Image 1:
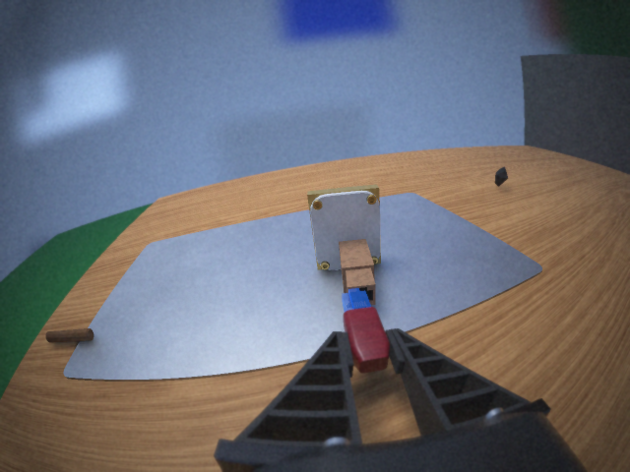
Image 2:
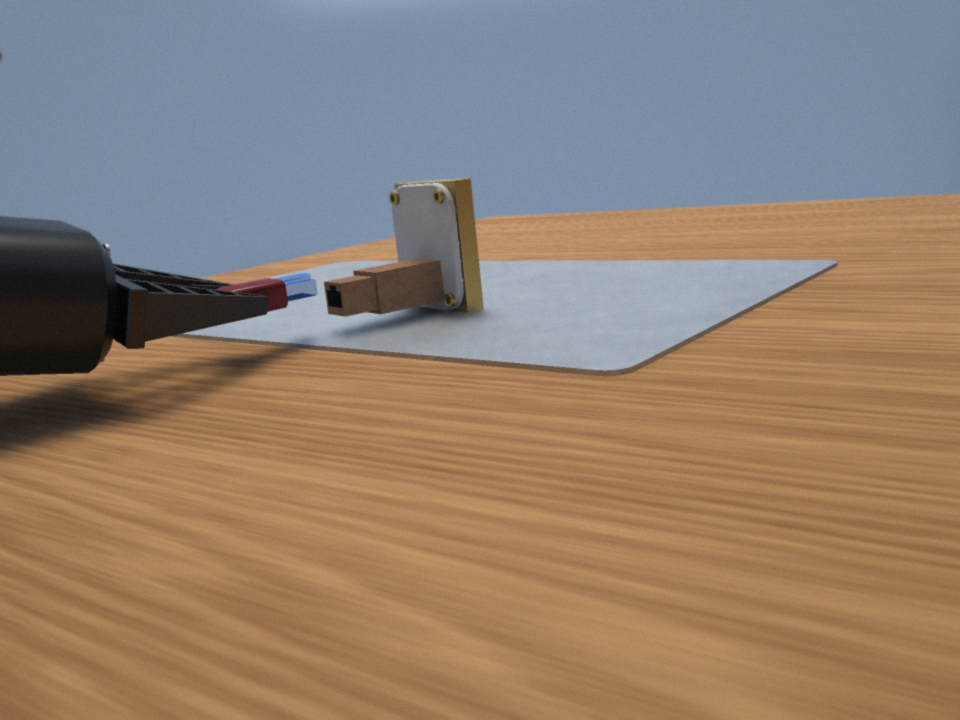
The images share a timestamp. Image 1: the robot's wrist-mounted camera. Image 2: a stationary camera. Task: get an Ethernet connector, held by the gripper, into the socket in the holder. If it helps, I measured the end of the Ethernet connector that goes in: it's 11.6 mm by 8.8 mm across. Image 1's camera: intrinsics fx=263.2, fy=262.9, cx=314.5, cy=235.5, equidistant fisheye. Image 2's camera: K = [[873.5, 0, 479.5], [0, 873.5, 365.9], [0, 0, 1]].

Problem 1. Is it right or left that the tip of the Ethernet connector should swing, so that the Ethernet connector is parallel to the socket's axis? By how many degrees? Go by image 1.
5.1 degrees right
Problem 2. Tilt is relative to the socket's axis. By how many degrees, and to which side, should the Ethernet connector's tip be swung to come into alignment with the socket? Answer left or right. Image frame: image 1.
5.1 degrees, right
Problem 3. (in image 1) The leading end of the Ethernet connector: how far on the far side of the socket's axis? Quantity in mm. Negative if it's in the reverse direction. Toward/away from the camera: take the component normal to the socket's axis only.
-7.1
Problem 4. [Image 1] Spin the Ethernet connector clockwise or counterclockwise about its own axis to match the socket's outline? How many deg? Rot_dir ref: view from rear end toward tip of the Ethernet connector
2.1 degrees counterclockwise
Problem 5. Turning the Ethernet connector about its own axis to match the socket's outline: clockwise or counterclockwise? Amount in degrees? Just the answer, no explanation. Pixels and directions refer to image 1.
2.1 degrees counterclockwise
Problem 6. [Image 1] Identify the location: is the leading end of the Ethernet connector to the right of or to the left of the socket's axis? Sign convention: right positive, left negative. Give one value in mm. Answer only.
-4.3
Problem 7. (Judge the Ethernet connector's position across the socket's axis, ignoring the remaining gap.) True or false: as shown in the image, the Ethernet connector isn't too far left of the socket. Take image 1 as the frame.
False
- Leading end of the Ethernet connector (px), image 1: [353, 297]
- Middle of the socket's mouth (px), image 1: [362, 296]
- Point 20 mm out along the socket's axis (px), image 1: [367, 322]
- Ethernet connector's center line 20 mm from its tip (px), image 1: [362, 324]
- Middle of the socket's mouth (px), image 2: [334, 299]
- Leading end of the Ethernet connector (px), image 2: [309, 286]
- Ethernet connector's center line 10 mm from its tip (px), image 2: [288, 290]
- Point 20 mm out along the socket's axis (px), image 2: [291, 307]
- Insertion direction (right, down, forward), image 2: [0.78, -0.23, 0.59]
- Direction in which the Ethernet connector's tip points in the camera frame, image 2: [0.72, -0.24, 0.65]
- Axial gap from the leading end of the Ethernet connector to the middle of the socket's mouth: 8.1 mm
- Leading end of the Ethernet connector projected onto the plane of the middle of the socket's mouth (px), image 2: [326, 282]
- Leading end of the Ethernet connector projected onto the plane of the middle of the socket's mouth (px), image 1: [352, 287]
